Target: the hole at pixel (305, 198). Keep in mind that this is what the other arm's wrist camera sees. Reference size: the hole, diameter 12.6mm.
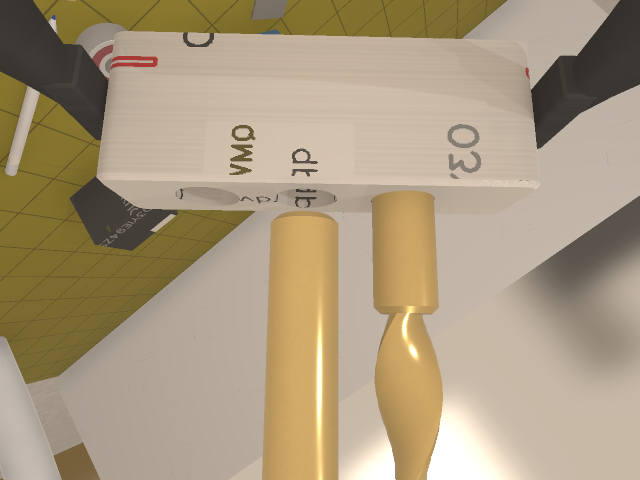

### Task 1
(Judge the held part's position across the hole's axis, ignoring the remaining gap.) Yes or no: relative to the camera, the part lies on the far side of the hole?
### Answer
No

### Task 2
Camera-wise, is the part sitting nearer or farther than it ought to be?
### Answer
nearer
